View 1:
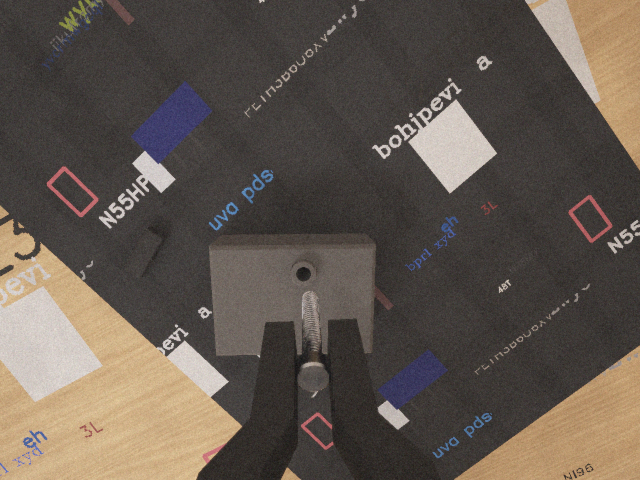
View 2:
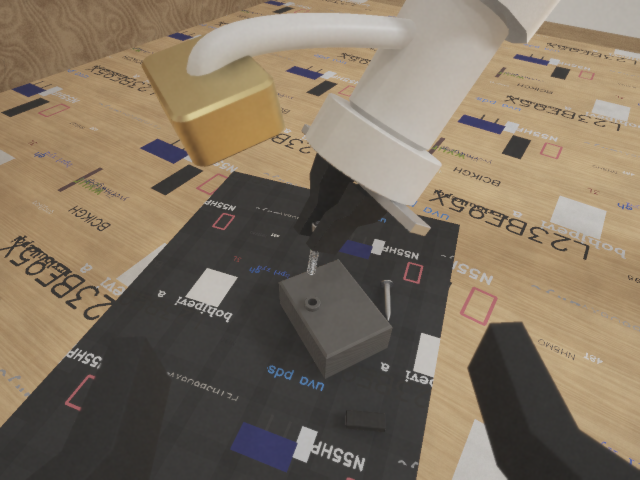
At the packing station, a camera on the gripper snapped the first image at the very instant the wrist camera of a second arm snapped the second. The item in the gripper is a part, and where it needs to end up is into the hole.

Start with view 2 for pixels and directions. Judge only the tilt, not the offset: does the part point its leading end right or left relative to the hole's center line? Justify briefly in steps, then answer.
Leading end at x=311, y=272
10 mm back along its center line: x=312, y=261
If it were straight, that would be at x=311, y=262
The difference has a component of 1.6 px right
At about 1.48 px/mm, that's 1.6 / 1.48 = 1.1 mm
Its rear end leans asin(1.1 / 10) = 6° that way, so its leading end points left
Answer: Left
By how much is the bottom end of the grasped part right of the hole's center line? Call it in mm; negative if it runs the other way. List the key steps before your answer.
Leading end at x=311, y=272, hole at x=312, y=302
Gap along the axis ≈ 30.1 mm
Pushed straight in, it lands at x=310, y=299
Its miss has a component of 1.8 px left
Scale that way ≈ 1.35 px/mm
Offset = 1.8 / 1.35 = 1.3 mm
Answer: -1.3
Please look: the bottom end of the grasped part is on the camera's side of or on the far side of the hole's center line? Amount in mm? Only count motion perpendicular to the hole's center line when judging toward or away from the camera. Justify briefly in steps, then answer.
View 2: leading end at x=311, y=272, hole at x=312, y=302
View 1: leading end at x=310, y=297, hole at x=303, y=274
Let g be the gap along the axis, d the offset away from view 2's camera, and s the offset to the right in view 2
s ≈ -1.4 mm
In view 2 it looks 20.3 mm out along the axis: 0.62 g + 0.79 d = 20.3
In view 1 it looks 2.6 mm across the axis (right is positive): 0.89 d - 0.46 s = 2.6
Solving: g = 29.9 mm, d = 2.2 mm
Answer: 2.2 mm to the far side
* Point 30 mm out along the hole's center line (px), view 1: x=303, y=298
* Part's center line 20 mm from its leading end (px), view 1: x=311, y=328
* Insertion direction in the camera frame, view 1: [-0.02, -0.21, 0.98]
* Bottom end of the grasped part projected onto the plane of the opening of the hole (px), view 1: x=309, y=273
